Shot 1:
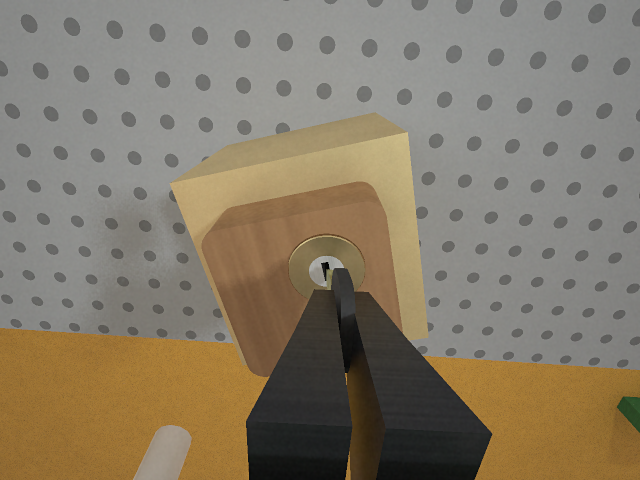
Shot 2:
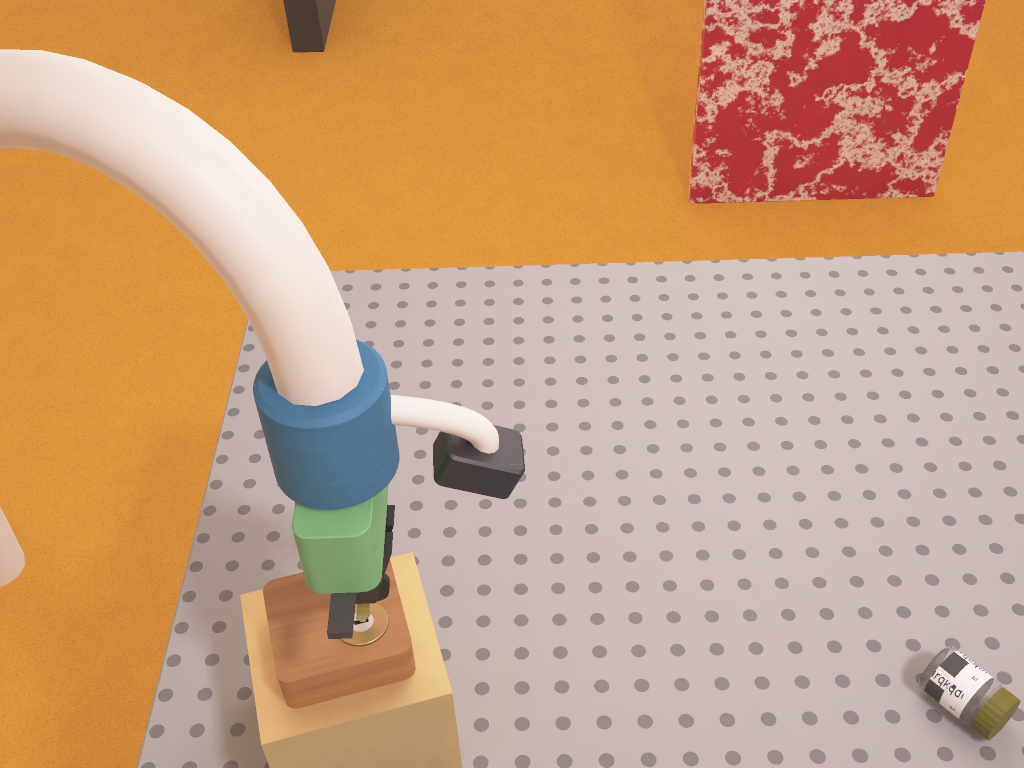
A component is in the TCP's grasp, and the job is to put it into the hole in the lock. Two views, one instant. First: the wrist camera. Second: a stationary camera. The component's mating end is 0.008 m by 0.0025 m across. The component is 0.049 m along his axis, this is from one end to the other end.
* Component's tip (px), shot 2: (363, 620)
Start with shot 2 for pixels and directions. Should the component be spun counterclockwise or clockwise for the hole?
Counterclockwise
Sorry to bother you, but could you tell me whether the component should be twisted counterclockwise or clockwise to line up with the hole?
Counterclockwise
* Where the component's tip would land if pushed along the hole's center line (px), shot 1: (329, 268)
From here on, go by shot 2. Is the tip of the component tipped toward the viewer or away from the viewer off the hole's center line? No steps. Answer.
Away
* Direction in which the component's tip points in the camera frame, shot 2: [-0.14, 0.67, 0.73]
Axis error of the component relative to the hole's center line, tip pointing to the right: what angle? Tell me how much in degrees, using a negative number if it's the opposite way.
-9
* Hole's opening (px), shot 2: (361, 621)
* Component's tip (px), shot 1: (329, 272)
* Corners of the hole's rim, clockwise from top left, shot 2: (353, 621), (368, 617), (369, 621), (354, 625)
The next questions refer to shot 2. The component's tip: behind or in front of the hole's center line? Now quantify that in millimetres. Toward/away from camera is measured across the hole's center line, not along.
In front, 1.4 mm
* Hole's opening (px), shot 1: (326, 271)
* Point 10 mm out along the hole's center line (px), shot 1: (326, 285)
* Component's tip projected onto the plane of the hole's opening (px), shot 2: (363, 622)
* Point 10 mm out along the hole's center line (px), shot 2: (359, 611)
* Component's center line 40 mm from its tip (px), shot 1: (342, 324)
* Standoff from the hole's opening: 2.9 mm
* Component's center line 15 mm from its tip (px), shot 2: (364, 606)
